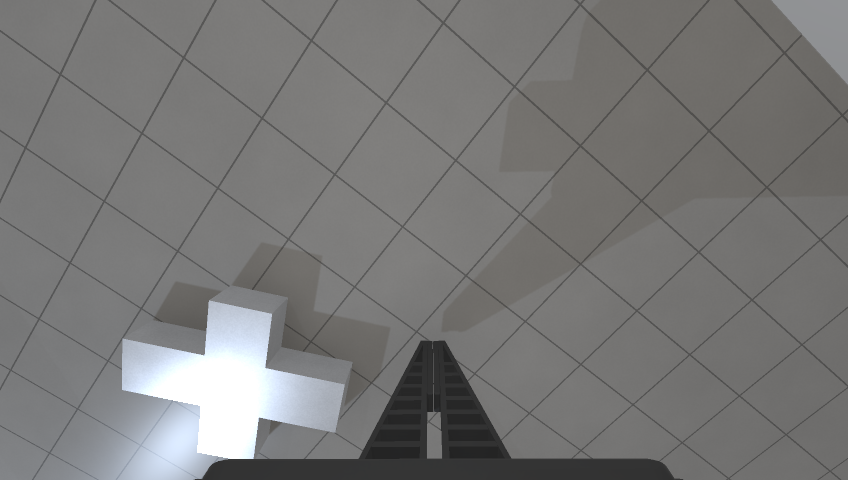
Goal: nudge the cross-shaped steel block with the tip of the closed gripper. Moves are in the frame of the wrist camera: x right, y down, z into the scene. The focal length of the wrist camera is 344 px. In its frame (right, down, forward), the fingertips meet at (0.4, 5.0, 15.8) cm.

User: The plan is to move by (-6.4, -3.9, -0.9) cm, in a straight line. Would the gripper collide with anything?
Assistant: No
